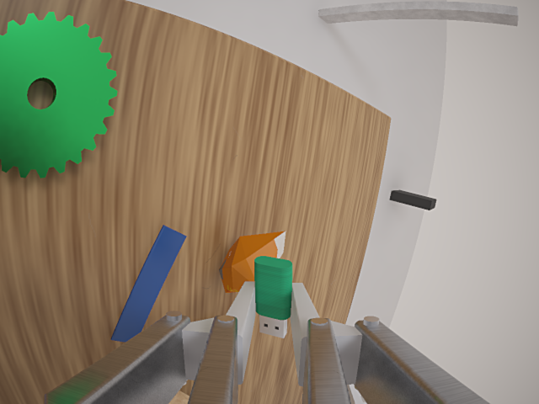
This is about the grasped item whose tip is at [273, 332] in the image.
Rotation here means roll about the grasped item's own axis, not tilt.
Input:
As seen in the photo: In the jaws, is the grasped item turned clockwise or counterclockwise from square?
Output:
clockwise
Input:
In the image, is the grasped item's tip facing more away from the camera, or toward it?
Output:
away
